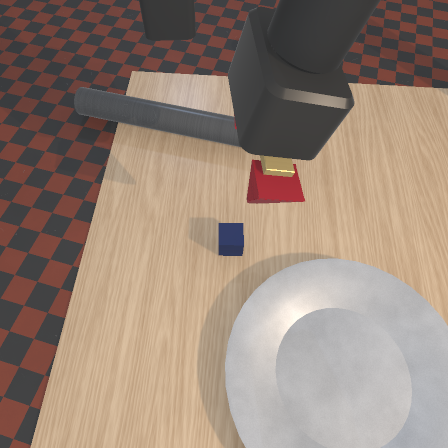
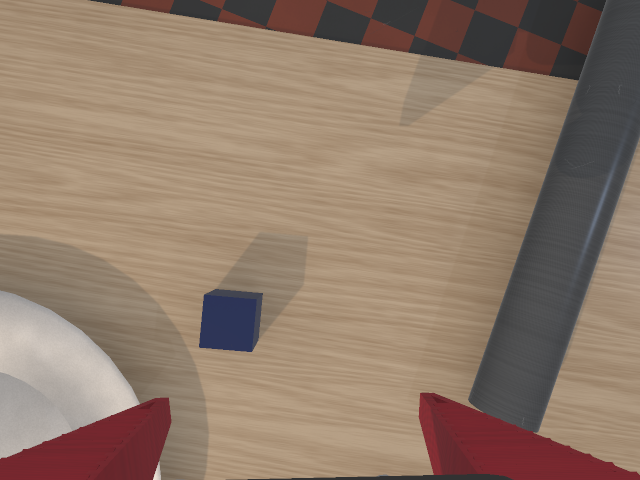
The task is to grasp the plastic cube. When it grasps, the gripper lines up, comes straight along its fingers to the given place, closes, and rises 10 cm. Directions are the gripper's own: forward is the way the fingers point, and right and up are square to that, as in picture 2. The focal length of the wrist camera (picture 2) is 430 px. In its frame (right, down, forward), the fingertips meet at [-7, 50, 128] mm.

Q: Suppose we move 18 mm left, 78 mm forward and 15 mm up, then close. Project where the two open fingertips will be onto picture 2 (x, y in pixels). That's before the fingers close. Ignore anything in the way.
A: [180, 275] and [340, 273]

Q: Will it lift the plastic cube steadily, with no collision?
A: No
